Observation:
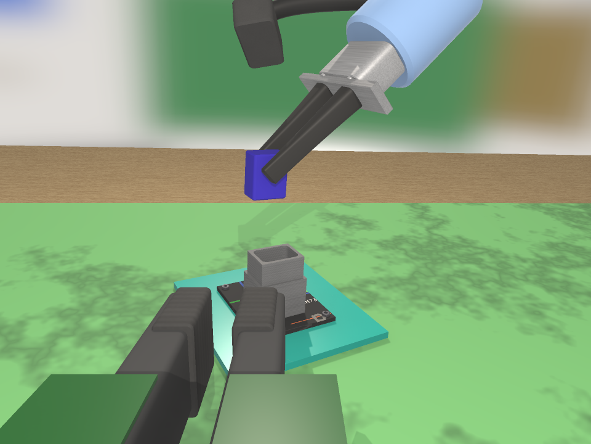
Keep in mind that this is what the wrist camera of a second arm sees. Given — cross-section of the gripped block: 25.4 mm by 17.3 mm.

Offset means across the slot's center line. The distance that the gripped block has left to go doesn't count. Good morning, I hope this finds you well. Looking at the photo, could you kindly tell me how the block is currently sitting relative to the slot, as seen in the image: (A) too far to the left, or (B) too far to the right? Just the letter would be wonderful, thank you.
A

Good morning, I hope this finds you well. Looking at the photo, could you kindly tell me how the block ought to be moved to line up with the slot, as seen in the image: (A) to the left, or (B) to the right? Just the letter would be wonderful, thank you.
B

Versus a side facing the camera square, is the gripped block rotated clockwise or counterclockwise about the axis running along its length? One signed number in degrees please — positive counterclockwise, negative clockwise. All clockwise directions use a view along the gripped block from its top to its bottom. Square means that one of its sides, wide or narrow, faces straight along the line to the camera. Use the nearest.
25

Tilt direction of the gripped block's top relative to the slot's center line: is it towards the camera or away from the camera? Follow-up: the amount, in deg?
2° away

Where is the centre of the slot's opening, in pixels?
(275,253)

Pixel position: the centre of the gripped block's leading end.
(264,196)

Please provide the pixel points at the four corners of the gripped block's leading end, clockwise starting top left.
(245,194), (275,192), (284,198), (253,200)

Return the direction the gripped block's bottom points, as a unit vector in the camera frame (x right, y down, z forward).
[-0.07, 0.94, 0.33]

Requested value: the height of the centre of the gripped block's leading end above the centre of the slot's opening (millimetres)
43

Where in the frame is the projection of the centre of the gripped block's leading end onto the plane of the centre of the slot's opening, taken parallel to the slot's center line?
(263,252)
